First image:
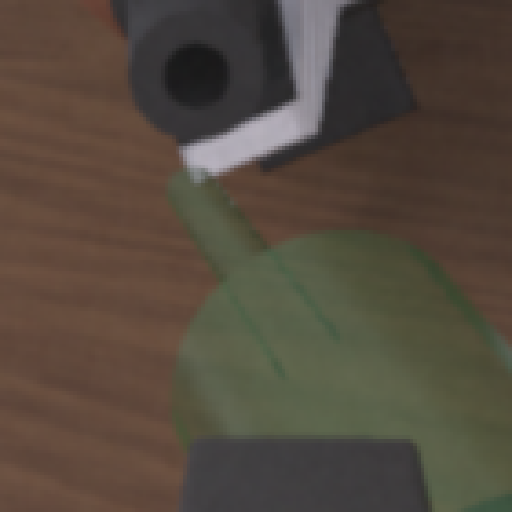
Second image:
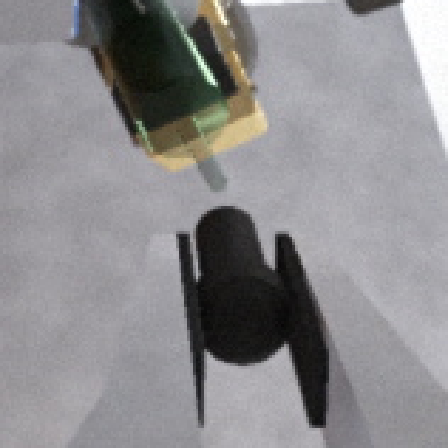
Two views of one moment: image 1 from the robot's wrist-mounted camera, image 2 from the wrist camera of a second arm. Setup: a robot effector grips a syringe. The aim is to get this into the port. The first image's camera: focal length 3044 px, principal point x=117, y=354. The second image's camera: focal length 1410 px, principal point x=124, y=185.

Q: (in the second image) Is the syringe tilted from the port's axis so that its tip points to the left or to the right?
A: right
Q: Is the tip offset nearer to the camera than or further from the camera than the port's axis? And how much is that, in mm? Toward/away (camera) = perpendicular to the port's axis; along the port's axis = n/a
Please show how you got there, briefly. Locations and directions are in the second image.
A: The second image: tip at x=218, y=184, port at x=225, y=234
The first image: tip at x=191, y=190, port at x=196, y=76
Let g be the gap along the axis, d the offset away from the second image's camera, and s the offset to the right in the second image
s ≈ 0.5 mm
In the second image it looks 8.1 mm out along the axis: 0.34 g - 0.94 d = 8.1
In the first image it looks -0.8 mm across the axis (right is positive): -0.99 d - 0.12 s = -0.8
Solving: g = 25.9 mm, d = 0.7 mm
Answer: 0.7 mm further
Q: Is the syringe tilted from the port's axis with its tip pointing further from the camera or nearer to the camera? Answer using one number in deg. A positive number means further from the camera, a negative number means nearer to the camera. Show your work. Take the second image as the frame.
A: Tip at x=218, y=184
50 mm back along its center line: x=152, y=59
If it were straight, that would be at x=202, y=106
The difference has a component of 58.7 px nearer to the camera
At about 5.06 px/mm, that's 58.7 / 5.06 = 11.6 mm
Its rear end leans asin(11.6 / 50) = 13° that way, so its tip points further from the camera
Answer: 13
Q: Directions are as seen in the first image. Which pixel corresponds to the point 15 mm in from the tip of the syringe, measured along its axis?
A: x=269, y=299
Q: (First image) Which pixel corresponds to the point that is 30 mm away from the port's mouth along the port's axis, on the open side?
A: x=207, y=219
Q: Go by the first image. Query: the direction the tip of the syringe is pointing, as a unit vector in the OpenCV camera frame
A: [-0.25, -0.43, 0.87]
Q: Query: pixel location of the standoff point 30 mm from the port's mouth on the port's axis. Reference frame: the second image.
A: x=213, y=172
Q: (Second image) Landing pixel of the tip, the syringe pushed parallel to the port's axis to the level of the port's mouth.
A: x=229, y=239
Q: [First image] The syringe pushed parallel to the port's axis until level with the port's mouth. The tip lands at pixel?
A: x=183, y=71
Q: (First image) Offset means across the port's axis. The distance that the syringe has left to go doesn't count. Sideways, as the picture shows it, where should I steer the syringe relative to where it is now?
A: Further right
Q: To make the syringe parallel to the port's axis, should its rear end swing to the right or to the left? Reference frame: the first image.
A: left
